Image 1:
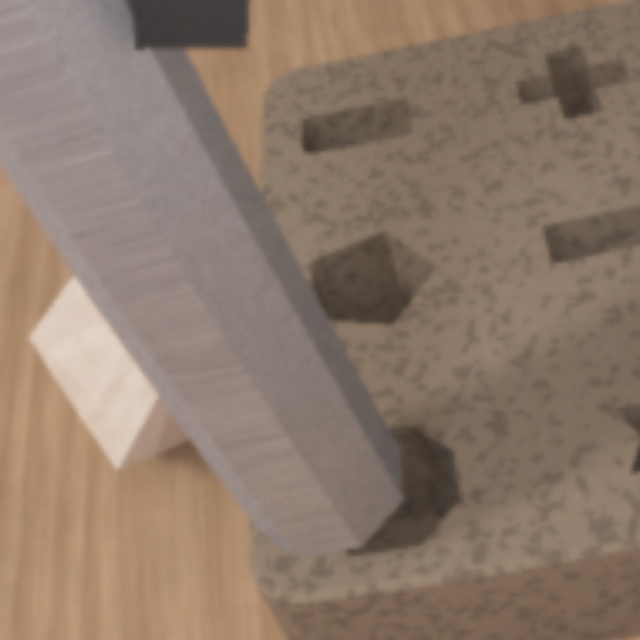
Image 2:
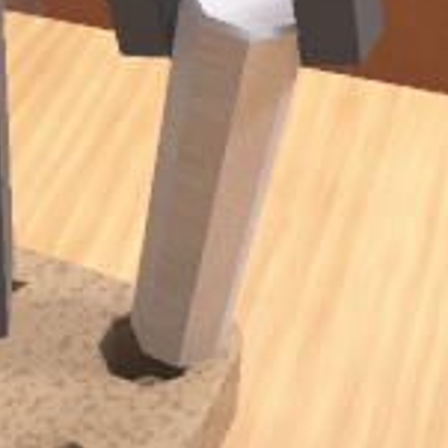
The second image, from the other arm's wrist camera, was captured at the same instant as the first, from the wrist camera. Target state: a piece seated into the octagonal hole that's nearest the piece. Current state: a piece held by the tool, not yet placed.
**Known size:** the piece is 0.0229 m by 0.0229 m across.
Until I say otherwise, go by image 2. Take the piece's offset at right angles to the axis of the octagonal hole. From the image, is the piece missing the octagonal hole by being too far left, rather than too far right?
No
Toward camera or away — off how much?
1 mm away from the camera.
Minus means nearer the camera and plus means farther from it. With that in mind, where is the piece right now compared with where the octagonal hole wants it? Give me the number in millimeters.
+1 mm
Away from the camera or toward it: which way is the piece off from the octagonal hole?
away
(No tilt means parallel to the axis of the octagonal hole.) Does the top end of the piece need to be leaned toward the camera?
No
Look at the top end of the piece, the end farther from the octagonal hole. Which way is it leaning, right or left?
Right
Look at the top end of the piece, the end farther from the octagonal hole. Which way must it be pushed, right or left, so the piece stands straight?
Left
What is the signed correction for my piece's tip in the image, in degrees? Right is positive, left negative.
6.4°
